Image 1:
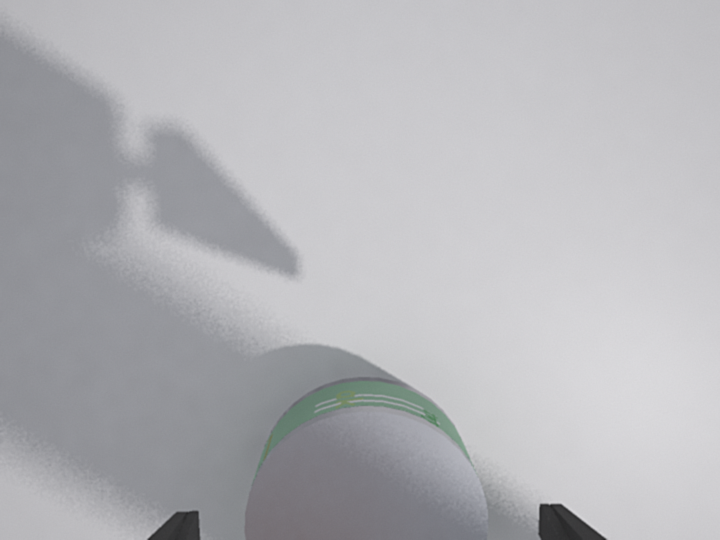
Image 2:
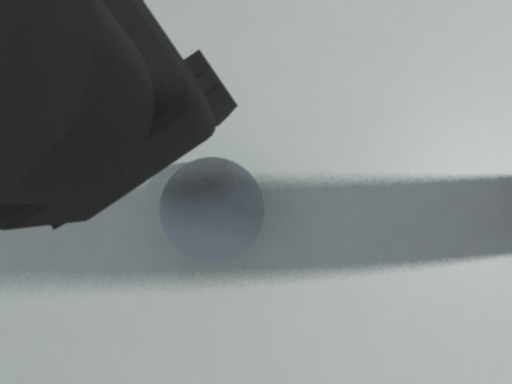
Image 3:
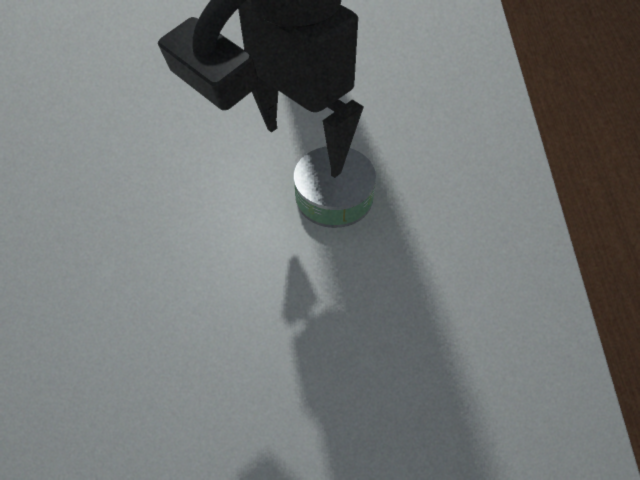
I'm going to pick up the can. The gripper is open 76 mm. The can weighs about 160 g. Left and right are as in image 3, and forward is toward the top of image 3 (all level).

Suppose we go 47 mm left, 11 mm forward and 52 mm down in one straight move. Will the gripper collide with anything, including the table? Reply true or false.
false
